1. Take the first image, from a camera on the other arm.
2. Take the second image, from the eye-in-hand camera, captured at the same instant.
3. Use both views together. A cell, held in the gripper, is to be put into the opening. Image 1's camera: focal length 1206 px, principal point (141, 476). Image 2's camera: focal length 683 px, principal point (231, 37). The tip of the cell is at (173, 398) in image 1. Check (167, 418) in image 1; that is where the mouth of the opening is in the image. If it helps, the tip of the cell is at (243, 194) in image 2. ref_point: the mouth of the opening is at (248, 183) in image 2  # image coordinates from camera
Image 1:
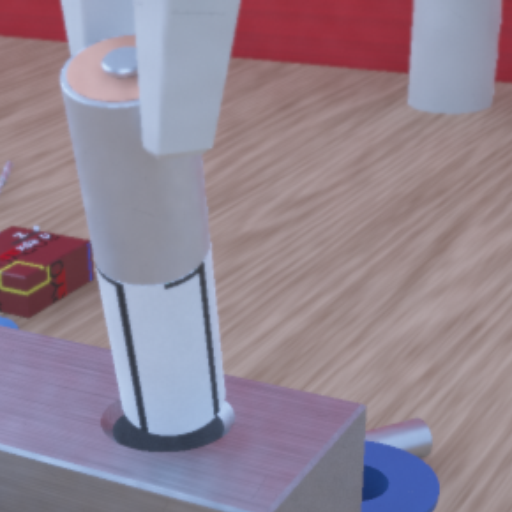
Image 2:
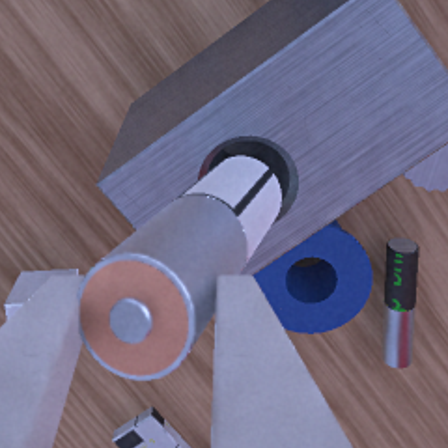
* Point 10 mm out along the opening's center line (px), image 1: (165, 368)
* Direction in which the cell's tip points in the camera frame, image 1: [0.12, 0.65, 0.75]
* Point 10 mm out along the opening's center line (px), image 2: (249, 202)
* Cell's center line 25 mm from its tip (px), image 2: (212, 228)
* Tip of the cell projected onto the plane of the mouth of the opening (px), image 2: (242, 186)
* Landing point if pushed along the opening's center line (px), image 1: (174, 420)

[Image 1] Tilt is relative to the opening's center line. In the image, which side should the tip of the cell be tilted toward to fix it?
Left

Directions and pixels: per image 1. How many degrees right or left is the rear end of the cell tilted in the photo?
4° left.

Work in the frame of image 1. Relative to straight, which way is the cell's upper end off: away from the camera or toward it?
Its upper end is off toward the camera.

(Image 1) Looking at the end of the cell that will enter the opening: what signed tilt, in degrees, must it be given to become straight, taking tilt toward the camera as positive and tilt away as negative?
18°

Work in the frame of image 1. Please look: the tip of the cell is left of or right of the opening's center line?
Right

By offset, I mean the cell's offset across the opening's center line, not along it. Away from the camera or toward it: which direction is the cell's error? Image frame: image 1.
Toward the camera.

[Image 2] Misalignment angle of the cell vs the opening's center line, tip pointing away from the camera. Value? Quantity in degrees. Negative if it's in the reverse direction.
12

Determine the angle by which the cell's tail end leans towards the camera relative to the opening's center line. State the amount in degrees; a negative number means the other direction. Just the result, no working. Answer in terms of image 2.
12
